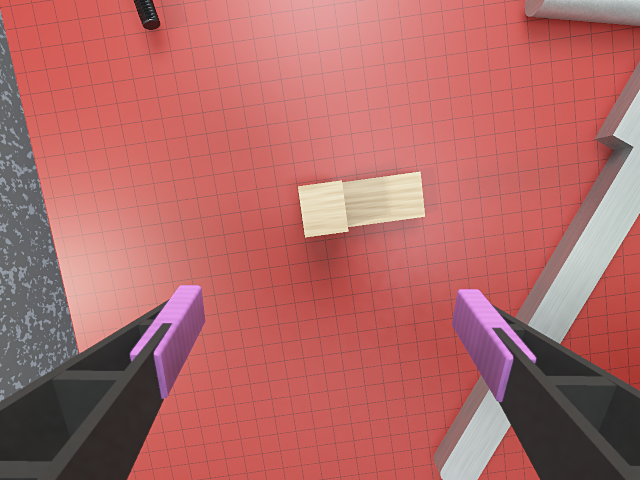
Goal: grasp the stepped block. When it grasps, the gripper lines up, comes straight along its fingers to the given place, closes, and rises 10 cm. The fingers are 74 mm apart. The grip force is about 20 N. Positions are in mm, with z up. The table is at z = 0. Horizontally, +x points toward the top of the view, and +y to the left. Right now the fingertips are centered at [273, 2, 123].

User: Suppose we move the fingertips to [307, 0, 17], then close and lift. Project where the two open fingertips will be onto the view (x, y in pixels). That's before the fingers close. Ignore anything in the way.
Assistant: [261, 192] and [389, 194]

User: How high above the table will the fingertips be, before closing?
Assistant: 17 mm

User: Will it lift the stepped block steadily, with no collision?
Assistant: Yes

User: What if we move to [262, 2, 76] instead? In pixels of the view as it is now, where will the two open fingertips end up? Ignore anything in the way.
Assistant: [239, 297] and [411, 300]

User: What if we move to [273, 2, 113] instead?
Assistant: [213, 295] and [442, 298]

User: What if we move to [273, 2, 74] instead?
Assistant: [239, 271] and [410, 273]

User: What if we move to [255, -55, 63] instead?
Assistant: [366, 303] and [523, 305]
